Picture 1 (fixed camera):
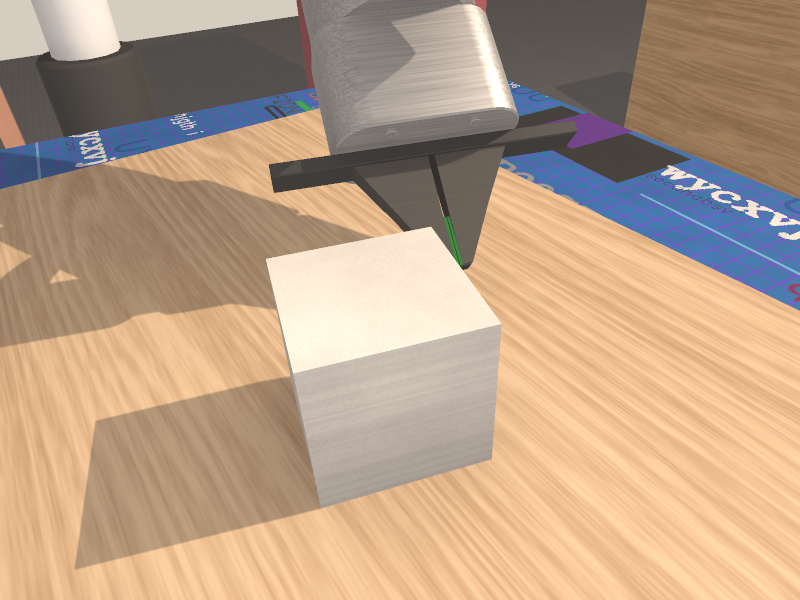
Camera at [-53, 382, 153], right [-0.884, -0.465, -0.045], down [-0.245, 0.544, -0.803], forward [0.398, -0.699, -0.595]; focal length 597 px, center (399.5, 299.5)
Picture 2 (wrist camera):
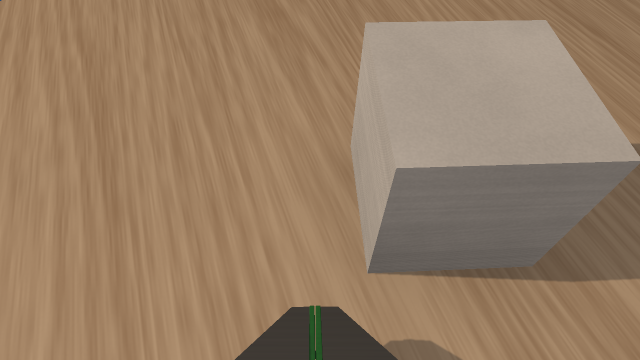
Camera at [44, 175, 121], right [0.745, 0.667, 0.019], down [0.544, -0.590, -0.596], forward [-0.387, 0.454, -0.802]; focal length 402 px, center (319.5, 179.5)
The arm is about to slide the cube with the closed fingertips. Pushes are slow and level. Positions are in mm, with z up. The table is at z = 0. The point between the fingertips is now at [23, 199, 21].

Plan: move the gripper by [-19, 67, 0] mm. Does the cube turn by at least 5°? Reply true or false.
true
